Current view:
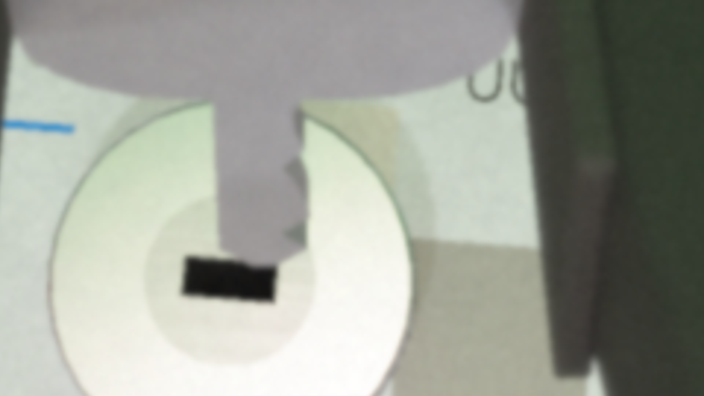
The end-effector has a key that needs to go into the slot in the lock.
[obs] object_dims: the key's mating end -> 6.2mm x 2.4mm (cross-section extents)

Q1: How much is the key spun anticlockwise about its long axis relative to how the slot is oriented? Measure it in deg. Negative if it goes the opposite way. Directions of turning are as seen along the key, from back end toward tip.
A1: 6
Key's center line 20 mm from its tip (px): [265, 130]
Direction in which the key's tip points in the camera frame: [-0.01, 0.48, 0.88]
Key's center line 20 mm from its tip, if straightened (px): [239, 202]
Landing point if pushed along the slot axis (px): [273, 263]
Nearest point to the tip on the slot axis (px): [219, 265]
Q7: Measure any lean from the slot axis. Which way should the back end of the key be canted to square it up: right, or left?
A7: It should be canted left.
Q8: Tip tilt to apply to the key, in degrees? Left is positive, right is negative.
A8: -4°
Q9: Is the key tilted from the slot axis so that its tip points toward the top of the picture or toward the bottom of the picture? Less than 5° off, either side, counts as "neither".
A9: Down
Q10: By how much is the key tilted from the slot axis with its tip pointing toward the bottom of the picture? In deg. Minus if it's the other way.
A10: 13
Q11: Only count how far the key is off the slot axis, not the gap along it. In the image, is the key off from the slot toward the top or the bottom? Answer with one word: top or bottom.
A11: top
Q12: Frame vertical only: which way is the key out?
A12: Toward the top
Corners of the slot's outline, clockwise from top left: [184, 254], [279, 262], [275, 304], [180, 296]
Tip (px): [265, 248]
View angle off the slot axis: 9°
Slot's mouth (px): [229, 279]
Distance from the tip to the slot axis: 3.3 mm
